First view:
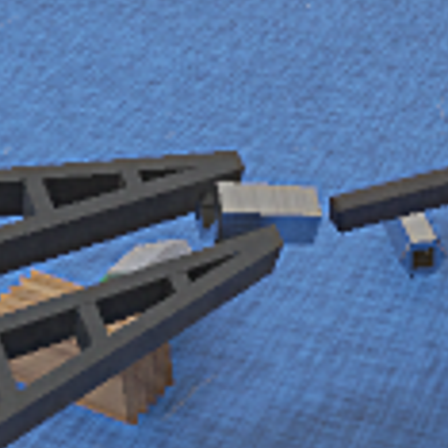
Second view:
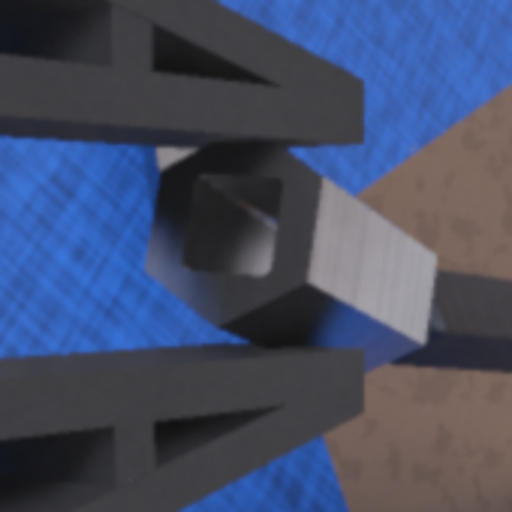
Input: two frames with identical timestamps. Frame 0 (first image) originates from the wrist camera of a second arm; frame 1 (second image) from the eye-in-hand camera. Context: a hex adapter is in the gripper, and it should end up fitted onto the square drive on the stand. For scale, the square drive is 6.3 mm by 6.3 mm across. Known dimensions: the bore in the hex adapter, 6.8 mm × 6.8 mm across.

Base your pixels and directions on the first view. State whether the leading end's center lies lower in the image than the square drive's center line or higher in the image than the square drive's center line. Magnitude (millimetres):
higher, 1.2 mm
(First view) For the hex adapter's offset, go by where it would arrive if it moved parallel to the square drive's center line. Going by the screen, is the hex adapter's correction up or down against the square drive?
The correction is down on the screen.
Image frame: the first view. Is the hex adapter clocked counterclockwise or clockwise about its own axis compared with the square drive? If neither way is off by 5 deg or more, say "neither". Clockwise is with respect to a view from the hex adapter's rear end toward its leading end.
clockwise
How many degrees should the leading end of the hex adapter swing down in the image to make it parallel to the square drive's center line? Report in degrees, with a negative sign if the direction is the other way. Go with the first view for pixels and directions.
-14.6
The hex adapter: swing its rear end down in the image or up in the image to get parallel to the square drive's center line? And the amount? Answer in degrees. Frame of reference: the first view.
down, 14.6 deg
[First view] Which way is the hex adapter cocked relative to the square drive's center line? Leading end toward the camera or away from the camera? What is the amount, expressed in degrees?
away, 11.8 deg
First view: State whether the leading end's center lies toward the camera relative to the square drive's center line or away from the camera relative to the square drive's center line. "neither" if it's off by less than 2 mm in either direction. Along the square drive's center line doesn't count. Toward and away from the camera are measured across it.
neither
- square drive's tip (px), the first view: (333, 215)
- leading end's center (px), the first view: (307, 216)
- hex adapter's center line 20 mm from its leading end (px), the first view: (223, 212)
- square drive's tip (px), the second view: (400, 315)
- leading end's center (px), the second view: (359, 295)
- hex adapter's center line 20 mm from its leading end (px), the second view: (253, 236)
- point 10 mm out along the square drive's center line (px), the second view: (321, 307)
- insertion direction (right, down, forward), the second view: [0.65, 0.06, 0.76]
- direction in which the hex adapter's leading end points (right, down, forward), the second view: [0.39, 0.19, 0.90]
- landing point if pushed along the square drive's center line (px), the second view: (403, 300)
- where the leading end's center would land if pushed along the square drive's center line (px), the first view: (331, 210)
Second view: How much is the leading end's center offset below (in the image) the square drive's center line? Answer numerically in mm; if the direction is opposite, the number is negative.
-1.2
